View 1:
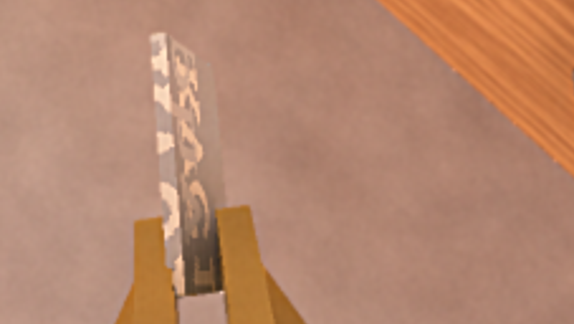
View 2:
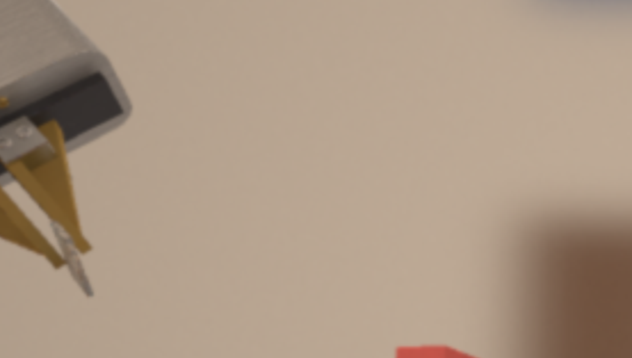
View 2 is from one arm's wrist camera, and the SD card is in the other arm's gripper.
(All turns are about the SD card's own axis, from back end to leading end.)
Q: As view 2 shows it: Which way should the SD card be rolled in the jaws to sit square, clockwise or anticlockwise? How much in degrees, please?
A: Anticlockwise, 16°
